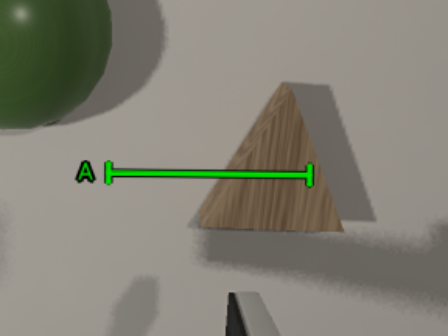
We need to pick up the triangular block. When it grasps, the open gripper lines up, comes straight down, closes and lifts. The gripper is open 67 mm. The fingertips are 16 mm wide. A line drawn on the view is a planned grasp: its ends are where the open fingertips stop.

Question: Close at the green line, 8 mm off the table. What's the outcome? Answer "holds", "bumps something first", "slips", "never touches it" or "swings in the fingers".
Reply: bumps something first
